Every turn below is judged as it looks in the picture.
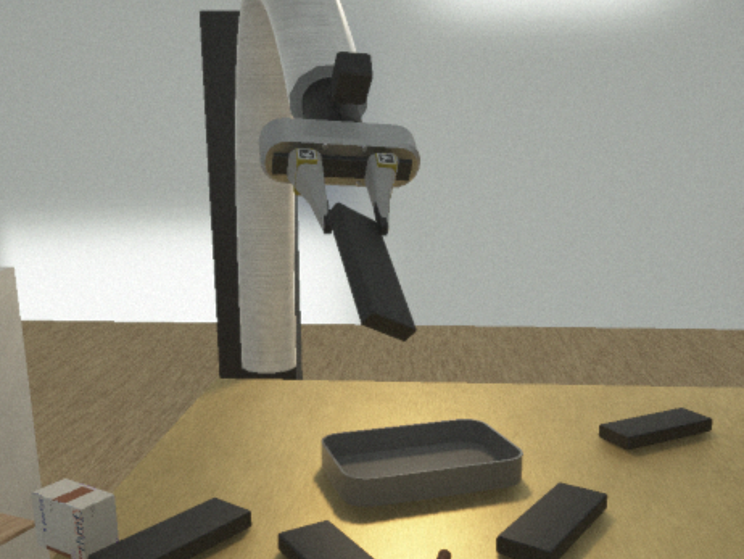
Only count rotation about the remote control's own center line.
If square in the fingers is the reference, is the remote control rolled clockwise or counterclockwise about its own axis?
clockwise
